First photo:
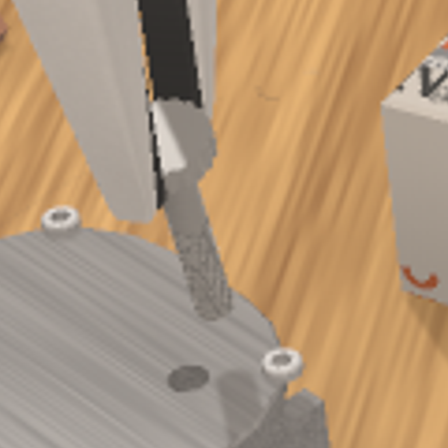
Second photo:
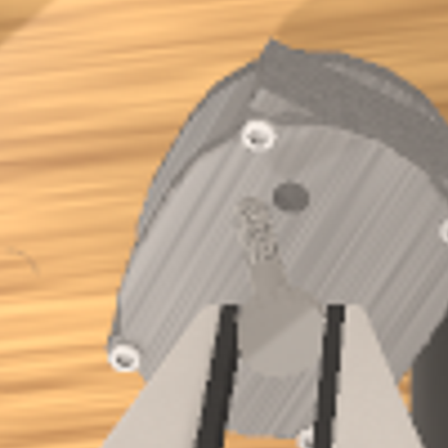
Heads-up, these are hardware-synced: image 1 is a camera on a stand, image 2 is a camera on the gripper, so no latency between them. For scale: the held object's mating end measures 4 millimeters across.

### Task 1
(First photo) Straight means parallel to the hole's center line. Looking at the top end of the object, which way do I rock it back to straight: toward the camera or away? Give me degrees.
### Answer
Away from the camera, 12°
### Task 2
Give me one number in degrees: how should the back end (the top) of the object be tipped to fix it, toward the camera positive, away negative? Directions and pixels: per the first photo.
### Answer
-12°
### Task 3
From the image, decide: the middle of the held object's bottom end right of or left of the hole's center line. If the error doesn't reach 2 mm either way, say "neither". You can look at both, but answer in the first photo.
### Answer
Right
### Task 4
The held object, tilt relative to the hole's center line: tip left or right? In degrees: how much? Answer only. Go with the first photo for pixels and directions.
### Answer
Right, 5°
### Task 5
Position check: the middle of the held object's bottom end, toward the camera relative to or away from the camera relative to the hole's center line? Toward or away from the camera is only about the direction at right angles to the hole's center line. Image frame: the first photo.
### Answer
Away
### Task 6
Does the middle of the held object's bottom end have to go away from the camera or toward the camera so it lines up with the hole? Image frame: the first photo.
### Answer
Toward
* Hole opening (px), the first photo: [188, 378]
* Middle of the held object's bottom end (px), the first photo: [215, 306]
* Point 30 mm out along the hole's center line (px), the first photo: [146, 134]
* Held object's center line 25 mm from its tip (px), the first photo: [163, 141]
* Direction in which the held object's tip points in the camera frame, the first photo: [0.19, 0.58, 0.79]
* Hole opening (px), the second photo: [291, 197]
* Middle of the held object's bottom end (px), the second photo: [250, 210]
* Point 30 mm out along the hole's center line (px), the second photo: [269, 351]
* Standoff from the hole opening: 6.4 mm
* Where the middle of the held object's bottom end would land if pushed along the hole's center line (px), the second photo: [255, 181]
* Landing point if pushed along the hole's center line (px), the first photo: [222, 356]
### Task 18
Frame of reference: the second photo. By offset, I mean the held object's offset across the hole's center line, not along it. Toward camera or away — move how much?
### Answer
1.4 mm away from the camera.
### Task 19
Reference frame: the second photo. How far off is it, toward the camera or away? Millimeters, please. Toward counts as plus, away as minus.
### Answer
+1.4 mm
